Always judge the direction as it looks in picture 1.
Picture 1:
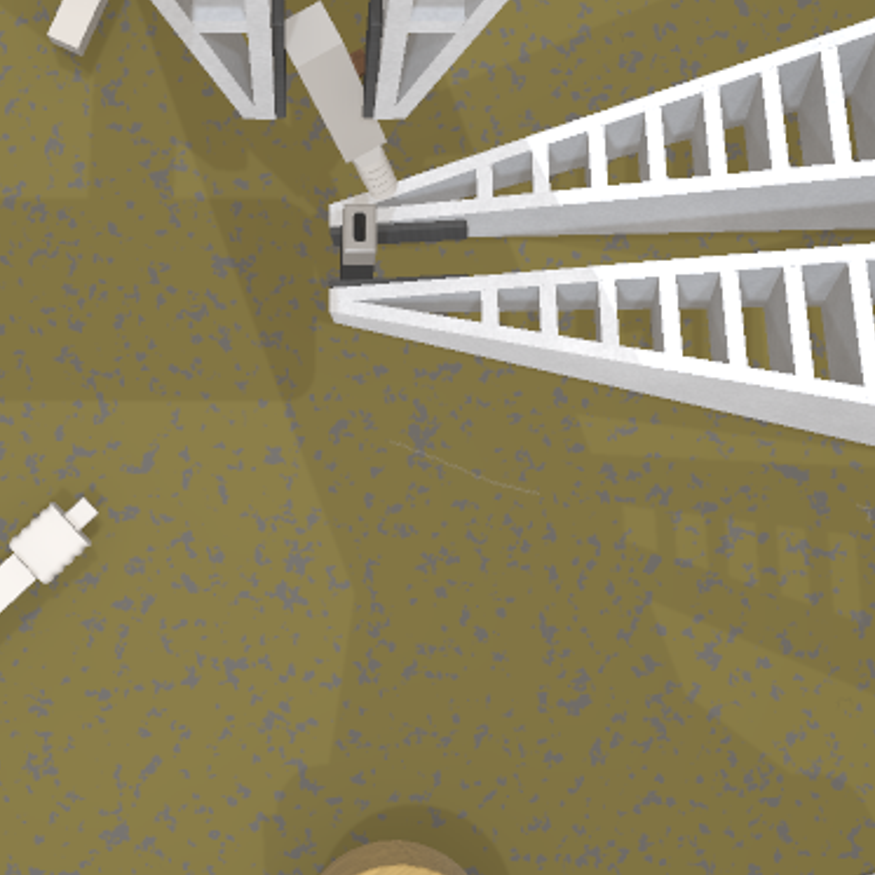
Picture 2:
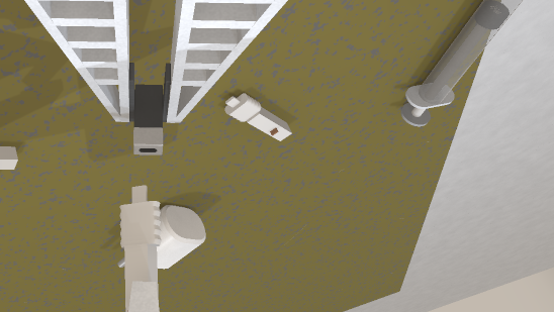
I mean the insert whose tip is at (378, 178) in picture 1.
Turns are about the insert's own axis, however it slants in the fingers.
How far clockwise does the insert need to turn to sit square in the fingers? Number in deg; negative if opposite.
25
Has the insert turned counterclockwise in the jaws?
Yes
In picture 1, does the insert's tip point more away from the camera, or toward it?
Away
